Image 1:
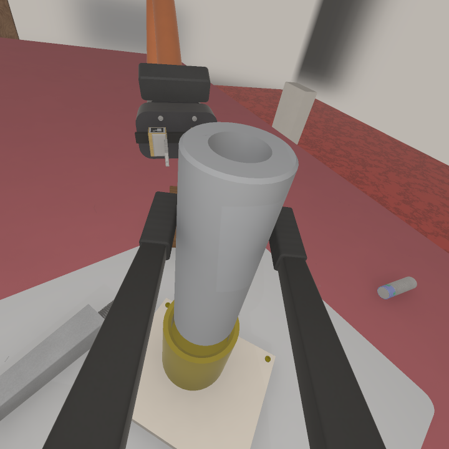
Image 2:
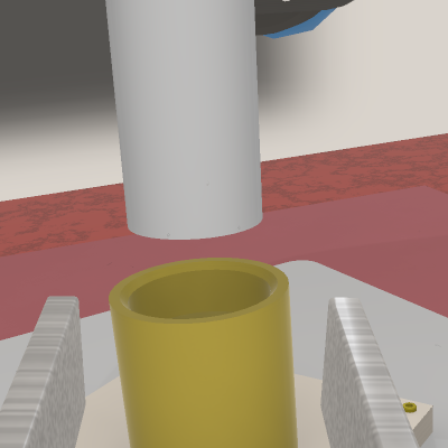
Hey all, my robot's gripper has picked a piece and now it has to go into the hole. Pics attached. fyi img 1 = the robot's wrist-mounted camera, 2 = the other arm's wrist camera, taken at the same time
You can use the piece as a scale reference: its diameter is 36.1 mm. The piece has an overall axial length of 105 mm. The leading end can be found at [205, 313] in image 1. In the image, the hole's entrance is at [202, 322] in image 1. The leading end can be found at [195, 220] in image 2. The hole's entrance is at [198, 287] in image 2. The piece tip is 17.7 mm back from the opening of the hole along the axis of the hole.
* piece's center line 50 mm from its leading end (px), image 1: [216, 260]
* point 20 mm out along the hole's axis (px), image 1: [206, 306]
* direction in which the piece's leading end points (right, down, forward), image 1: [-0.15, 0.72, 0.68]
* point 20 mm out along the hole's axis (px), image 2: [191, 216]
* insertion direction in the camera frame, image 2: [0.09, 0.92, 0.37]
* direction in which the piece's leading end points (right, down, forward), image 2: [0.06, 0.94, 0.35]
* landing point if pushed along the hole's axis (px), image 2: [201, 282]
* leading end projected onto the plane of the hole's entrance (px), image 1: [201, 327]

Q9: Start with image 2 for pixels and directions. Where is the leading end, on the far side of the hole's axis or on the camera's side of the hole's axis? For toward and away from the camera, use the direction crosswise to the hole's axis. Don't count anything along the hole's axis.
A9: far side

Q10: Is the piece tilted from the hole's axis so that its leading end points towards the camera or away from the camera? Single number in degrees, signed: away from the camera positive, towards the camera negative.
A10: -1

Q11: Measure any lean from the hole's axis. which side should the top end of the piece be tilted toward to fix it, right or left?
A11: left

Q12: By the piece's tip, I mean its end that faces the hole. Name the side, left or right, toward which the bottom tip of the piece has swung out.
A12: left
